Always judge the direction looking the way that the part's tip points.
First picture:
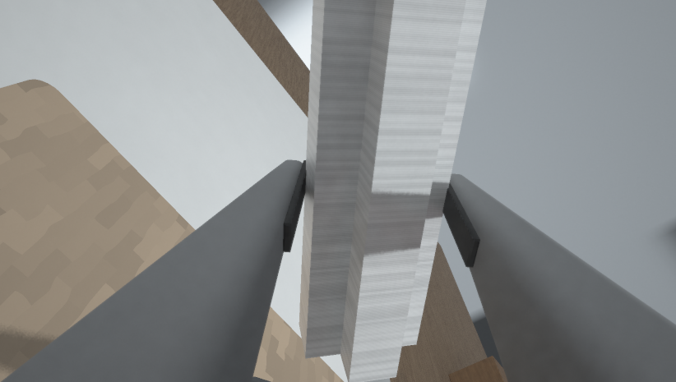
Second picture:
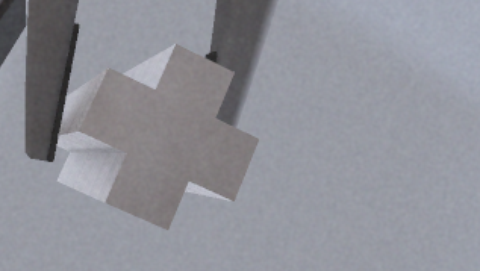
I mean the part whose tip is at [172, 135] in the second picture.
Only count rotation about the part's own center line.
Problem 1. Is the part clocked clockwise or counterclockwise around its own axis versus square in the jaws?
Counterclockwise
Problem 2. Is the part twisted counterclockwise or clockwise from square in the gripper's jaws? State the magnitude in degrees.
Counterclockwise, 15°
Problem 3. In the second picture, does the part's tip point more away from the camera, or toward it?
Toward
